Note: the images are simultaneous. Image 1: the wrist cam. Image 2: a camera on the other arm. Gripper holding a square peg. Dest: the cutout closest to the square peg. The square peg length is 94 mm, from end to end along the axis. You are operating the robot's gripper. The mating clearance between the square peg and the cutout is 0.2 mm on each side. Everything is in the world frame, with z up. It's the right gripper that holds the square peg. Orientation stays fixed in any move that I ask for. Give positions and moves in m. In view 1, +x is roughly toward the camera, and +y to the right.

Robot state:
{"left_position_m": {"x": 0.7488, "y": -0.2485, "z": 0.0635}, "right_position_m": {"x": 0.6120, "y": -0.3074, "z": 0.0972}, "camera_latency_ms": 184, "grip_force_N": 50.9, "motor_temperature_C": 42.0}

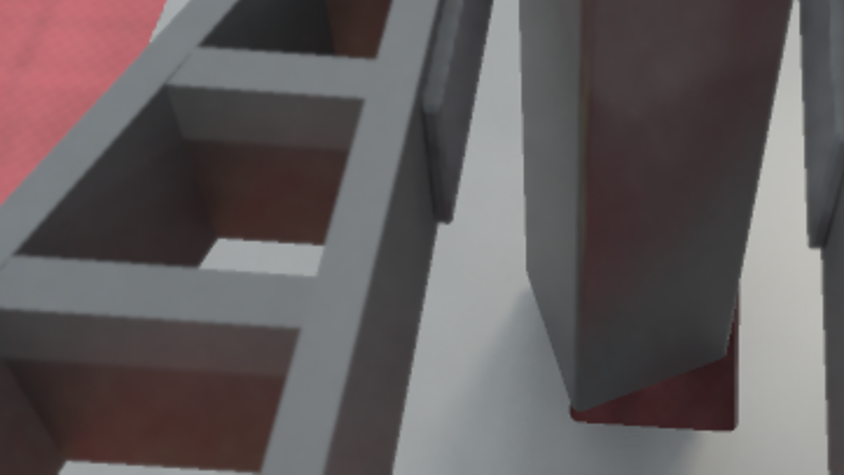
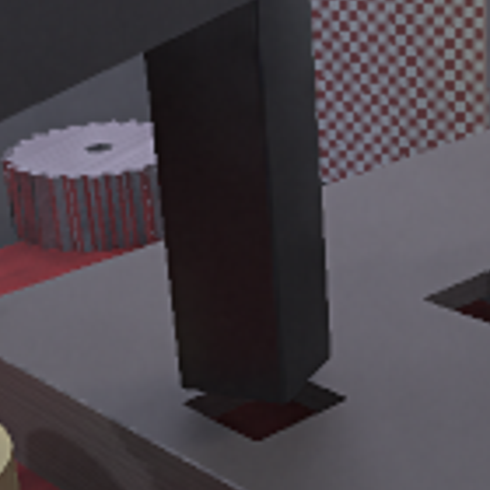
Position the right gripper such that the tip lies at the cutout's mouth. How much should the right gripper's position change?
{"x": 0.0023, "y": 0.0041, "z": -0.0030}
